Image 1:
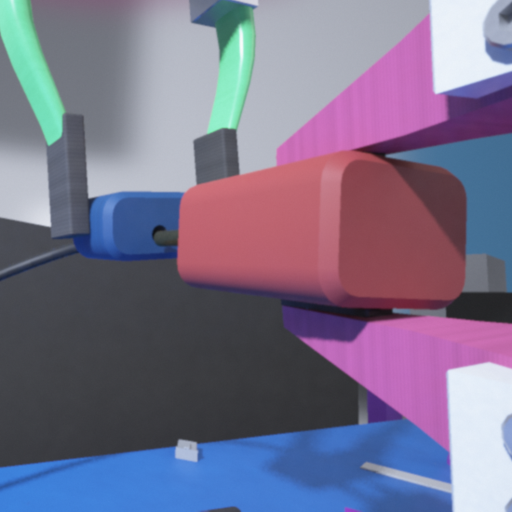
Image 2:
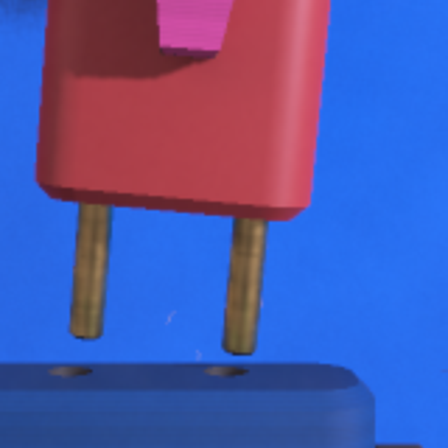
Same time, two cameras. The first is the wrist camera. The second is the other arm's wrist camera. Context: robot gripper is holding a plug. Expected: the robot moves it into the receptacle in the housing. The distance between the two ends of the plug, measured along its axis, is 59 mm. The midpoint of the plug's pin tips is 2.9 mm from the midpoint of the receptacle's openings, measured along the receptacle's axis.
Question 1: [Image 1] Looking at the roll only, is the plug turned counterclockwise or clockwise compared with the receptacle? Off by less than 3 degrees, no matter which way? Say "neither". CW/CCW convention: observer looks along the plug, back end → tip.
clockwise
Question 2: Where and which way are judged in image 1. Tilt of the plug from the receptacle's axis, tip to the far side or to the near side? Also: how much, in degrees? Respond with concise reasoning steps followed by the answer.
Tip at [188, 241]
50 mm back along its center line: [353, 234]
If it were straight, that would be at [369, 240]
The difference has a component of 14.9 px to the near side
At about 3.59 px/mm, that's 14.9 / 3.59 = 4.2 mm
Its back end leans asin(4.2 / 50) = 5° that way, so its tip points to the far side
Answer: far side, 5 degrees
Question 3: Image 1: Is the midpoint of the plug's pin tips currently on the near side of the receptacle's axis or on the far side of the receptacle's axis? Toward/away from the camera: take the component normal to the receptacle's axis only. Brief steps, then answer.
Image 1: tip at [188, 241], receptacle at [186, 233]
Image 2: tip at [161, 344], receptacle at [148, 371]
Let g be the gap along the axis, d the offset away from image 1's camera, and s the offset downward in image 1
s ≈ 2.2 mm
In image 1 it looks 0.5 mm out along the axis: 0.63 g + 0.78 d - 0.01 s = 0.5
In image 2 it looks 3.3 mm out along the axis: 0.98 g + 0.21 s = 3.3
Solving: g = 2.9 mm, d = -1.7 mm
Answer: near side
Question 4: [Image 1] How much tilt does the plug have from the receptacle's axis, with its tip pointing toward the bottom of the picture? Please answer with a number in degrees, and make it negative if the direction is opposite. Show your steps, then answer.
Tip at [188, 241]
50 mm back along its center line: [353, 234]
If it were straight, that would be at [369, 240]
The difference has a component of 6.1 px toward the top of the picture
At about 5.53 px/mm, that's 6.1 / 5.53 = 1.1 mm
Its back end leans asin(1.1 / 50) = 1° that way, so its tip points toward the bottom of the picture
Answer: 1
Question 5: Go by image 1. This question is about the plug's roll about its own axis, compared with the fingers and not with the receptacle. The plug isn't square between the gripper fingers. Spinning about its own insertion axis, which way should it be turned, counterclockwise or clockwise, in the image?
counterclockwise
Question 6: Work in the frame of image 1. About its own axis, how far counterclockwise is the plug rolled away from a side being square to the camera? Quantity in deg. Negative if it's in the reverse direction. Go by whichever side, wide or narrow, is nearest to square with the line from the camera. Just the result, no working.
-6
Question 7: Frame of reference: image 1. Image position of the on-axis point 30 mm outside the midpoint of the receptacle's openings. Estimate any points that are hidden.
[271, 231]
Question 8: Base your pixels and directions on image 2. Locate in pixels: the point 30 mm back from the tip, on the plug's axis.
[182, 101]
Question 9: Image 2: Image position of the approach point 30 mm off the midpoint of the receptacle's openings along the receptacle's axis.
[148, 125]
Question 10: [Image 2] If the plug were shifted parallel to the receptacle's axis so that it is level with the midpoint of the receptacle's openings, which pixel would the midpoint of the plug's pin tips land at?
[161, 367]
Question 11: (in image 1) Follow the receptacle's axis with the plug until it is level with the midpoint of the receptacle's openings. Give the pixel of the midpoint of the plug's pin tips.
[182, 241]
